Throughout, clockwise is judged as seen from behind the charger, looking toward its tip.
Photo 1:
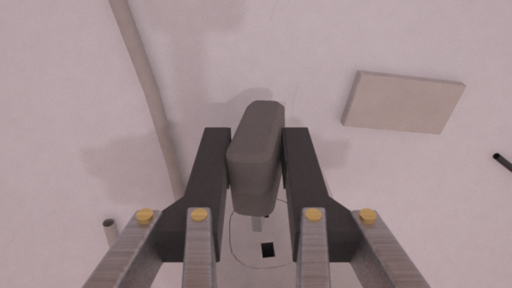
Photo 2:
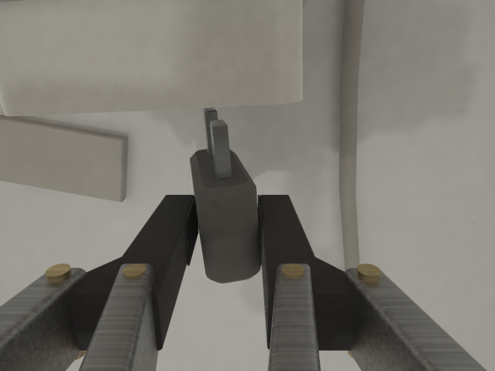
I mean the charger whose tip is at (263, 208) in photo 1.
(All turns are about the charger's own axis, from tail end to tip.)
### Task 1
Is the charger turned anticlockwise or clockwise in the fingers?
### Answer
Clockwise
